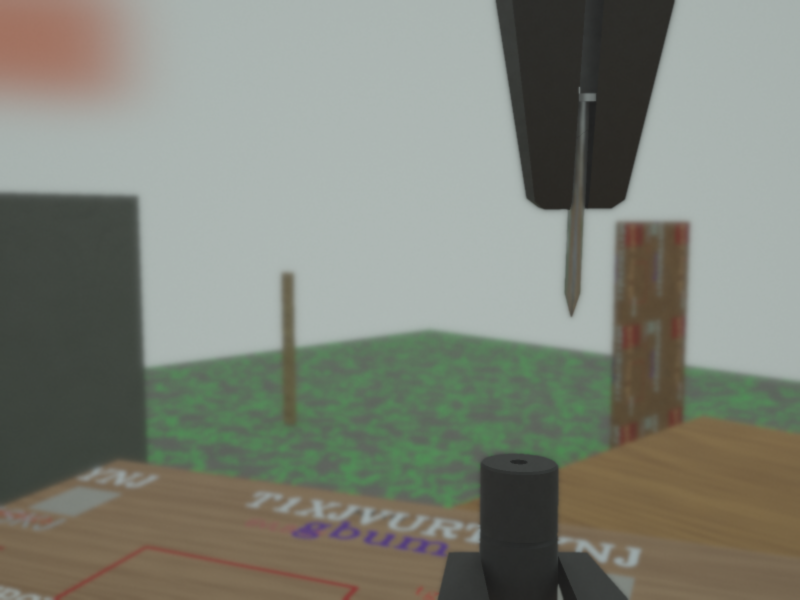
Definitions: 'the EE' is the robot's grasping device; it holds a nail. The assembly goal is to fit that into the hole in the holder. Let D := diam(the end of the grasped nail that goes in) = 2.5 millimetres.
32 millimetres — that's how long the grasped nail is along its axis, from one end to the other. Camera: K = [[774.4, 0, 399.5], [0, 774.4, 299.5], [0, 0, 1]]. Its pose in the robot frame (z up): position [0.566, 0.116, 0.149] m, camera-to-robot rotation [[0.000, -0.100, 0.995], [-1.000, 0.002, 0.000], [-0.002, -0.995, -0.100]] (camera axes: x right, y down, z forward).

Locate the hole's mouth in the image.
(519, 461)

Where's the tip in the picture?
(571, 317)

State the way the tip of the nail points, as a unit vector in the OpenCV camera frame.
[0.01, 0.98, 0.22]

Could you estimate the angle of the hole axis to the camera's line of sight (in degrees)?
76°

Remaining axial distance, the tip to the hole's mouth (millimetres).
26.5 mm

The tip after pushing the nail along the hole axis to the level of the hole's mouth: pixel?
(569, 494)

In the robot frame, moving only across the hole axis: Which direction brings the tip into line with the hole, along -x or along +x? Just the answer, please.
+x

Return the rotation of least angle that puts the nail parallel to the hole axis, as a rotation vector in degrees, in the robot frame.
[0, 10, 0]

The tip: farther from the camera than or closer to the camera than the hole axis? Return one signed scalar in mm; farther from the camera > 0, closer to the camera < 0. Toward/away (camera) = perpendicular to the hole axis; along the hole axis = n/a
-17.6

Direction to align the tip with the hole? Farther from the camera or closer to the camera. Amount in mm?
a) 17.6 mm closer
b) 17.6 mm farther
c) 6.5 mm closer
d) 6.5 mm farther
b

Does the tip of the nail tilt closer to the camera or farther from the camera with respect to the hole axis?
farther

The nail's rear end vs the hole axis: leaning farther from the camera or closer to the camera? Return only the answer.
closer

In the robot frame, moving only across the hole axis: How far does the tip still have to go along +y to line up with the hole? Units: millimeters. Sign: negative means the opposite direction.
4.6

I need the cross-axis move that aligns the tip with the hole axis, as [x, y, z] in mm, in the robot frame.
[18.8, 4.6, -0.9]

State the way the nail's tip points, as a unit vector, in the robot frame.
[0.12, 0.00, -0.99]
